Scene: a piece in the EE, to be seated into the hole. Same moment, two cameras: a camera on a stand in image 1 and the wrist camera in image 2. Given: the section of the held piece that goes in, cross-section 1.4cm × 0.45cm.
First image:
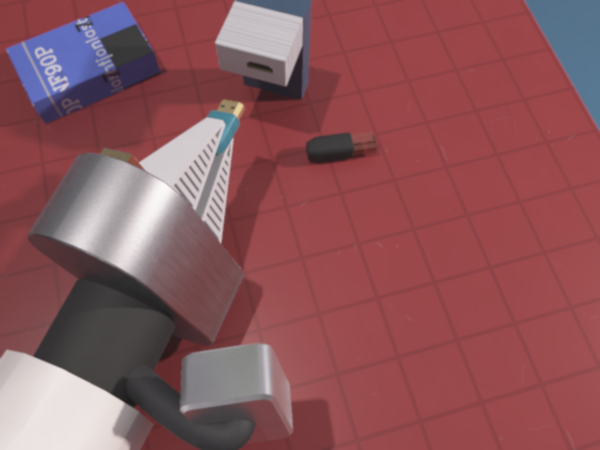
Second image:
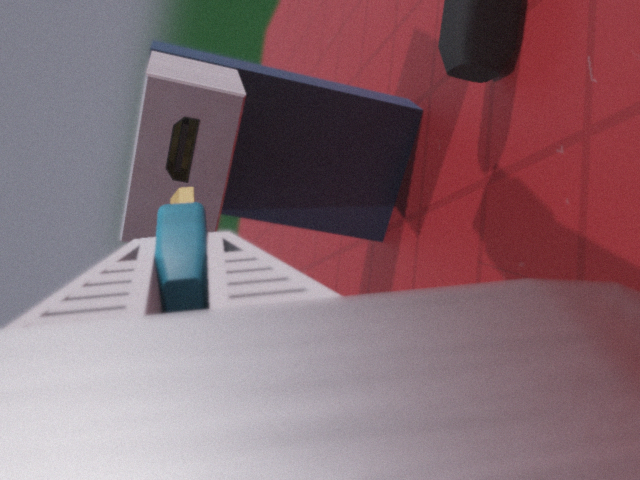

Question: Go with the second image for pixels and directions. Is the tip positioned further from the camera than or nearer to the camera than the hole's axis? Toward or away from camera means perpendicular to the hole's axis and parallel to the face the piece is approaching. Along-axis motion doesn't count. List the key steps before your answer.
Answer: The second image: tip at (185, 220), hole at (181, 149)
The first image: tip at (232, 103), hole at (259, 67)
Let g be the gap along the axis, d the offset away from the second image's camera, and s the offset to the right in the second image
s ≈ 0.8 mm
In the second image it looks 13.6 mm out along the axis: 0.28 g + 0.96 d - 0.01 s = 13.6
In the first image it looks 23.2 mm out along the axis: 0.81 g + 0.27 d + 0.52 s = 23.2
Solving: g = 25.9 mm, d = 6.6 mm
Answer: further
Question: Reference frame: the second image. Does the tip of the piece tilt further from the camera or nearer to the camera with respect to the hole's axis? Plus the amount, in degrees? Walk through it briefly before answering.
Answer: If it were straight, the piece would be seen about 22° from end-on
It's seen about 26° from end-on
Its tail end leans 26 - 22 = 4° further from the camera, so its tip points nearer to the camera
Answer: 4° nearer
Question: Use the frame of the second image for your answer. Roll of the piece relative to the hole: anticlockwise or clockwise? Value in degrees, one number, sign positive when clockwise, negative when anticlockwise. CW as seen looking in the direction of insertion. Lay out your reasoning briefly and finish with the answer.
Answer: Across its tip, its midline runs from (173, 221) to (196, 219)
Matched to the hole, that would run from (173, 218) to (196, 222)
So it's rolled about 16° anticlockwise
Answer: -16
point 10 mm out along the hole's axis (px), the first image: (253, 81)
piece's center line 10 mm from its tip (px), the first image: (224, 118)
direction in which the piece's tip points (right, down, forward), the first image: [0.37, -0.85, 0.37]
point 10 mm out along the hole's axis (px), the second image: (181, 162)
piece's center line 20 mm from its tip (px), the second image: (185, 271)
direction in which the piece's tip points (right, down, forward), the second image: [-0.16, -0.48, 0.86]
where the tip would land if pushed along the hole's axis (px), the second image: (185, 178)
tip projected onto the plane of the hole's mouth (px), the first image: (248, 66)
